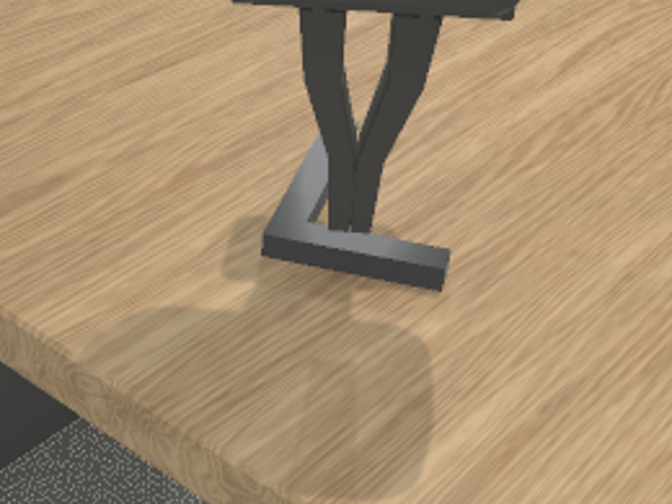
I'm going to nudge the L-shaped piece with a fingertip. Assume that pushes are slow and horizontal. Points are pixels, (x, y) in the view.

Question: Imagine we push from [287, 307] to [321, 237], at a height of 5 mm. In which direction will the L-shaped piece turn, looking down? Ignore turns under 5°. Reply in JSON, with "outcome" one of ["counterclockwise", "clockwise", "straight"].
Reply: {"outcome": "straight"}
